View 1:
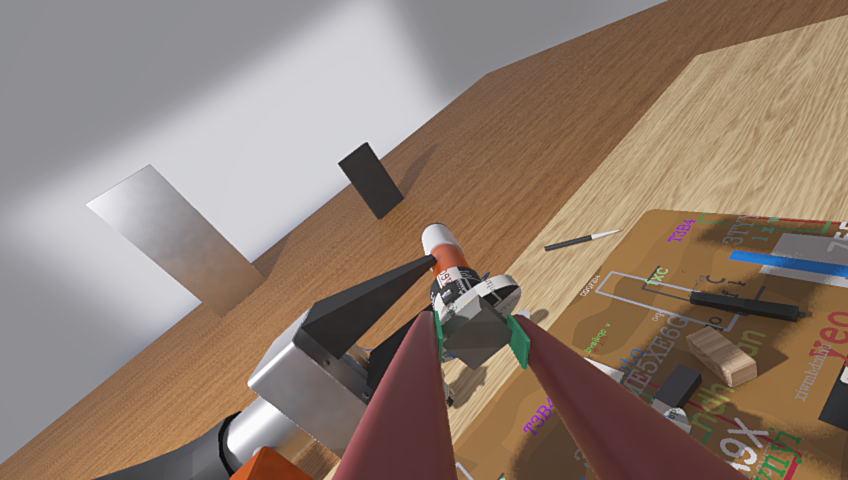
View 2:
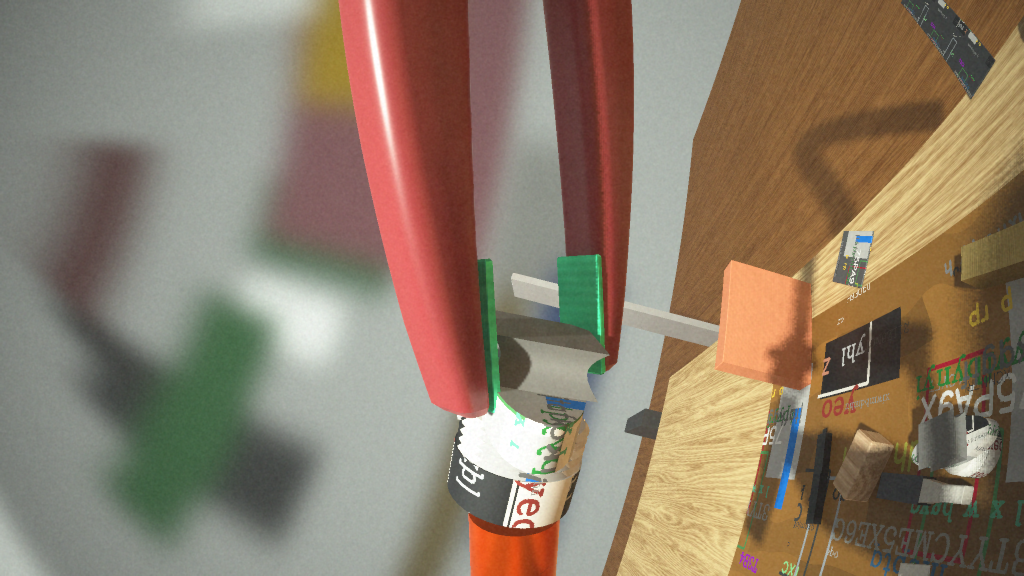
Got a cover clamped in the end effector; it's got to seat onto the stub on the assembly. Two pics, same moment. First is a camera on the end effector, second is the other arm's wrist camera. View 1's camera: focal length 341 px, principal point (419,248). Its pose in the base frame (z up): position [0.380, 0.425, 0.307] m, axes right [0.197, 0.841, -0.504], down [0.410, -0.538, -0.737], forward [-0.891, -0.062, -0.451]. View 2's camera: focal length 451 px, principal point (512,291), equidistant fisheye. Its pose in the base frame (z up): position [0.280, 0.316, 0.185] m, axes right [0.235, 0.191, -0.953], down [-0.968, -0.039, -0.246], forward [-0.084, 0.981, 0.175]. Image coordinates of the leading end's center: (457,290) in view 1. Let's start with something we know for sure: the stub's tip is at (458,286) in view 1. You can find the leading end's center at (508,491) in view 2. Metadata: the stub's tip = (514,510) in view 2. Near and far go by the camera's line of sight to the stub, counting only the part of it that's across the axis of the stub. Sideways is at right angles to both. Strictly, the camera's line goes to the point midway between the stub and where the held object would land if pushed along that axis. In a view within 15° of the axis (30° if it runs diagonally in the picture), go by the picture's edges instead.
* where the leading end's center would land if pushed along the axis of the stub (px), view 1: (455,286)
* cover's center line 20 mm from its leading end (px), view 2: (524,422)
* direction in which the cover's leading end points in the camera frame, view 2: [-0.19, 0.97, 0.12]
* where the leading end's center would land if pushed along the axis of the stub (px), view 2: (508,512)
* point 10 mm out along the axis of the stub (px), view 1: (461,293)

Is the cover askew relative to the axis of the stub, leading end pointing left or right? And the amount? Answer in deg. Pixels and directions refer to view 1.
1.0° left

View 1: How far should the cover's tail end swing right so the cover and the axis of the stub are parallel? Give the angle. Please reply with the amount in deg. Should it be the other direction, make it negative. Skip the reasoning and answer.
-1.0
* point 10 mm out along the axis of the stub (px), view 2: (515,478)

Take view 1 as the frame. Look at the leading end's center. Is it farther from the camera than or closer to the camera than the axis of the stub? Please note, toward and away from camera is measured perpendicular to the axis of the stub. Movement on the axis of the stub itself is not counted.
closer

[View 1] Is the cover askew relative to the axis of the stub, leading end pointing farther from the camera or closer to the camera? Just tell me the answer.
closer

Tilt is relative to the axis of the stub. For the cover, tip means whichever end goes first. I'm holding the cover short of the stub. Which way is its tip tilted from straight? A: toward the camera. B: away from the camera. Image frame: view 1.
A
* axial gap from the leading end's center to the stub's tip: 6.6 mm
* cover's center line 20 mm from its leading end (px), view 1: (466,311)

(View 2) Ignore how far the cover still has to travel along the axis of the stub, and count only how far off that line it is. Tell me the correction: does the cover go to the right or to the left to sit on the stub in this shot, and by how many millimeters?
To the right, 1.5 millimeters

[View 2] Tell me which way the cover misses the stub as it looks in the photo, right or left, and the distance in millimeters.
Left, 1.5 millimeters
